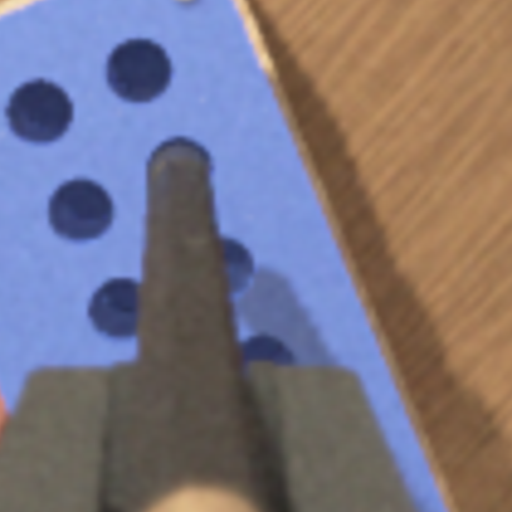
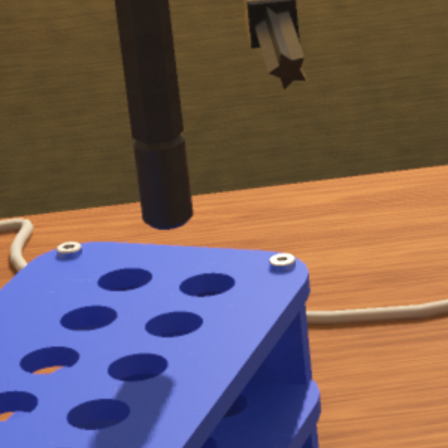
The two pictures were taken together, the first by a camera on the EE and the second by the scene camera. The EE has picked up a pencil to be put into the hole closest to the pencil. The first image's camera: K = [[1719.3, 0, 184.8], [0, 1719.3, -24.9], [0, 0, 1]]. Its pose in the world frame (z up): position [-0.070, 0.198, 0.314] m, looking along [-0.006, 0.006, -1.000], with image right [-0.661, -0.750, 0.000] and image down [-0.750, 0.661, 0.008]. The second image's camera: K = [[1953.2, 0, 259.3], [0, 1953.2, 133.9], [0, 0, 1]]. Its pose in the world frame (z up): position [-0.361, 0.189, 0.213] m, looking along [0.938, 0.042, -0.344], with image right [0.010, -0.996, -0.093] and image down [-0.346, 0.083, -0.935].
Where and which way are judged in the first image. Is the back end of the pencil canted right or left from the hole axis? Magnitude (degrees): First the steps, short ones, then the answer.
Leading end at (179, 175)
50 mm back along its center line: (183, 248)
If it were straight, that would be at (177, 240)
The difference has a component of 6.3 px right
At about 10.53 px/mm, that's 6.3 / 10.53 = 0.6 mm
Its back end leans asin(0.6 / 50) = 1° that way, so its leading end points left
=> right, 1°

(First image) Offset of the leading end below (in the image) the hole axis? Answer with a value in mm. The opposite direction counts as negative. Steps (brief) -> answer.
Leading end at (179, 175), hole at (180, 170)
Gap along the axis ≈ 16.5 mm
Pushed straight in, it lands at (179, 159)
Its miss has a component of 10.9 px up in the image
Scale that way ≈ 7.48 px/mm
Offset = 10.9 / 7.48 = 1.5 mm
=> -1.5

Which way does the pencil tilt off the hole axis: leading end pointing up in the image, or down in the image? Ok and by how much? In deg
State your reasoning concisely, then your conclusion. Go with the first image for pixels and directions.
Leading end at (179, 175)
50 mm back along its center line: (183, 248)
If it were straight, that would be at (177, 240)
The difference has a component of 7.9 px down in the image
At about 10.52 px/mm, that's 7.9 / 10.52 = 0.8 mm
Its back end leans asin(0.8 / 50) = 1° that way, so its leading end points up in the image
=> up, 1°
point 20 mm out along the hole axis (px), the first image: (179, 190)
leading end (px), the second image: (168, 222)
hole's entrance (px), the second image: (173, 324)
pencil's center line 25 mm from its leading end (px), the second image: (149, 66)
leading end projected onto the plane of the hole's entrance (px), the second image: (180, 320)

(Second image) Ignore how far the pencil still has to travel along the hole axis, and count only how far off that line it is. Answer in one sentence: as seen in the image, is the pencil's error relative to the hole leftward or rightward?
Its error is rightward.

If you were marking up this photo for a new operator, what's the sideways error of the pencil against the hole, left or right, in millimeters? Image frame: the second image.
Right, 1.0 mm
